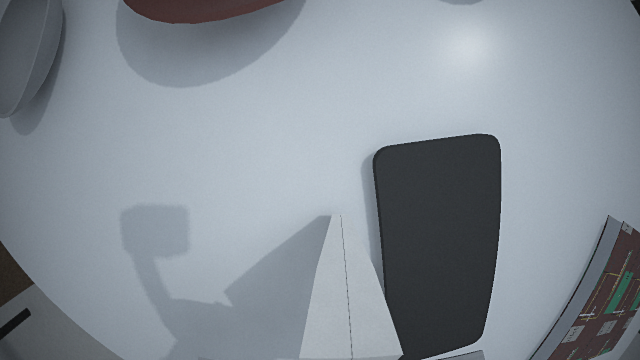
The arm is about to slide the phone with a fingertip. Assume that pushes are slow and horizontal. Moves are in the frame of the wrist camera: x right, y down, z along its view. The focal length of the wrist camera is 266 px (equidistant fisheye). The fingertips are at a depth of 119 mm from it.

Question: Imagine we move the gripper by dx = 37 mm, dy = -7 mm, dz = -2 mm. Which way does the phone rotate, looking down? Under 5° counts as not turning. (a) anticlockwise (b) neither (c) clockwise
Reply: c

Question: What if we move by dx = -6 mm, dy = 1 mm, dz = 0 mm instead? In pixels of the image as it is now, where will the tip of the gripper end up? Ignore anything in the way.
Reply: (326, 225)
